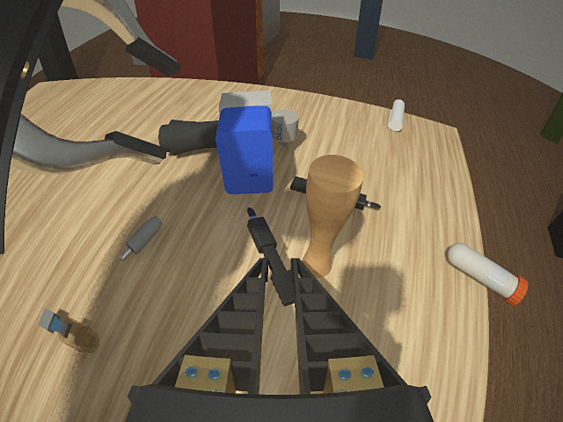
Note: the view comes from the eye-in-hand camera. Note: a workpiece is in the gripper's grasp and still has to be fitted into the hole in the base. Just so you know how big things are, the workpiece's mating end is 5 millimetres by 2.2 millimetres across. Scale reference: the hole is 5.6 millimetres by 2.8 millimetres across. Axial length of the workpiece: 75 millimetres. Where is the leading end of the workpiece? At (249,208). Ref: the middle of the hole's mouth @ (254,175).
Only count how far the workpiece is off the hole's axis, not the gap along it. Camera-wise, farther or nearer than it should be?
Farther

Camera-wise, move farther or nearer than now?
Nearer

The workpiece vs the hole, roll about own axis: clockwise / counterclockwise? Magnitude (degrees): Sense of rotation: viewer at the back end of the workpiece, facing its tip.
Can't tell exactly from this view: probably between 37.0 degrees clockwise and 11.0 degrees counterclockwise. I'd look again from closer, or from another side.

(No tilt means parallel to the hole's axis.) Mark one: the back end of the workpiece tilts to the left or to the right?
right

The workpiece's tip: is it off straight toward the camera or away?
Away, by 2.7°.

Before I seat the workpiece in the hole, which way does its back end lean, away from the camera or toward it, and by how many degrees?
Toward the camera, by 2.7 degrees.

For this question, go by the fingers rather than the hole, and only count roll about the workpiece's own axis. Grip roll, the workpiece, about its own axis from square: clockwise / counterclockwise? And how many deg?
Hard to tell from this view: probably between 51.0 degrees clockwise and 4.0 degrees clockwise. I'd look again from closer, or from another side.

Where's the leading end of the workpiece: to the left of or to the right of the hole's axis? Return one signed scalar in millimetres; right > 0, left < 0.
-4

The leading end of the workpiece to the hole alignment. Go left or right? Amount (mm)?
4 mm right

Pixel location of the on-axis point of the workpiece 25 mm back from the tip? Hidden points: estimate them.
(261,235)

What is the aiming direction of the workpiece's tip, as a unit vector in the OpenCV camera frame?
[-0.39, -0.70, 0.59]

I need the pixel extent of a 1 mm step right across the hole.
1.4

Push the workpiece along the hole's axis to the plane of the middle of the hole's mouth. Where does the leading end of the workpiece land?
(249,184)
